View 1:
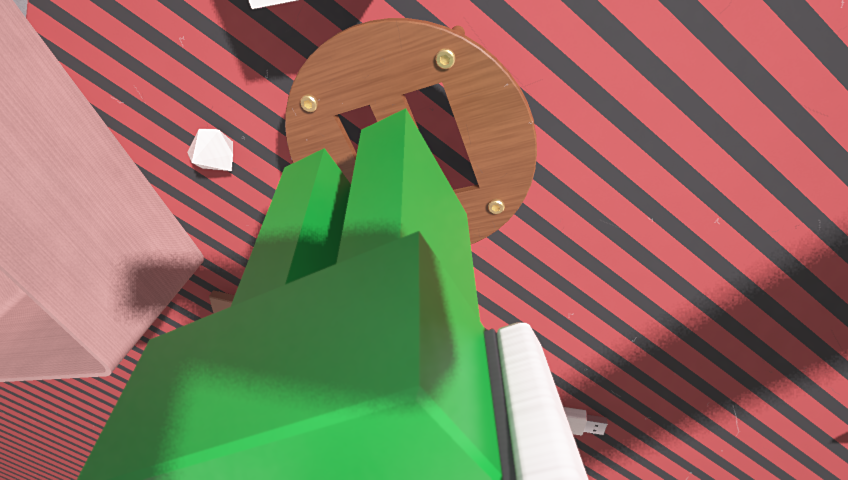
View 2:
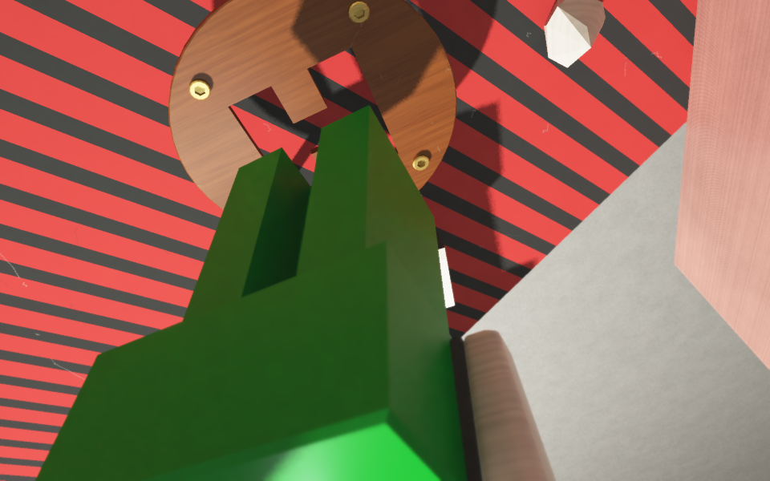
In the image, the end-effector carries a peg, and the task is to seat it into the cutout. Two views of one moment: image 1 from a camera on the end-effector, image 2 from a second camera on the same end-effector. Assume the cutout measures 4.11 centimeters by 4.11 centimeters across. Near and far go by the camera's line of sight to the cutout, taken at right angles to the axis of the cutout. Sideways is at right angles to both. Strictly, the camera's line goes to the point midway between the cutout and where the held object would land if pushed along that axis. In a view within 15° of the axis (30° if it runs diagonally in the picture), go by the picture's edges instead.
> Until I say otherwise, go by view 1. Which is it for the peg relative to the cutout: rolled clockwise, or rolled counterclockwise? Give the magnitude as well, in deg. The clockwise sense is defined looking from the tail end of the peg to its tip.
Counterclockwise, 6°
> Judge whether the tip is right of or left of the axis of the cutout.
Left
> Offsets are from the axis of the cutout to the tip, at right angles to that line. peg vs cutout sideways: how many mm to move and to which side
3.3 mm, right
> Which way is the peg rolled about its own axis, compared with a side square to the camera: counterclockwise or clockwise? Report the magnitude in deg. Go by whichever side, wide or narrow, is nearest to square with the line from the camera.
Counterclockwise, 35°
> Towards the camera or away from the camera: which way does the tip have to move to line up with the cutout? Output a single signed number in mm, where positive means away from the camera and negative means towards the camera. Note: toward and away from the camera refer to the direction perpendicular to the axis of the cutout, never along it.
+1.9
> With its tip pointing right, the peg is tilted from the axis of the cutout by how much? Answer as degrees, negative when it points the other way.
-11
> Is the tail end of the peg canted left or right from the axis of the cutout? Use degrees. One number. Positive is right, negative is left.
+11
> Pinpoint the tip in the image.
(379, 189)
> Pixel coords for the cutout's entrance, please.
(407, 152)
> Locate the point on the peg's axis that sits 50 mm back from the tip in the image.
(366, 313)
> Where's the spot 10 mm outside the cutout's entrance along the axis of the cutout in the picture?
(401, 166)
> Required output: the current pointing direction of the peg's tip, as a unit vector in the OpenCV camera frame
[-0.01, -0.65, 0.76]
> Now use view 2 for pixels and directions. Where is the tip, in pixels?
(340, 191)
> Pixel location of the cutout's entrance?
(319, 131)
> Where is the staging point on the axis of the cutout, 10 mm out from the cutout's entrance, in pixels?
(323, 147)
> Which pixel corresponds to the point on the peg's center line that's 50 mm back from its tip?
(327, 325)
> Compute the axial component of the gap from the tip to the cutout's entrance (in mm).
29.6 mm
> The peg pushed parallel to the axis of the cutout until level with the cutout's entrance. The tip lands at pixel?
(326, 139)
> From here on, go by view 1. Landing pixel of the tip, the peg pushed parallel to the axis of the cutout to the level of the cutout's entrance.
(401, 144)
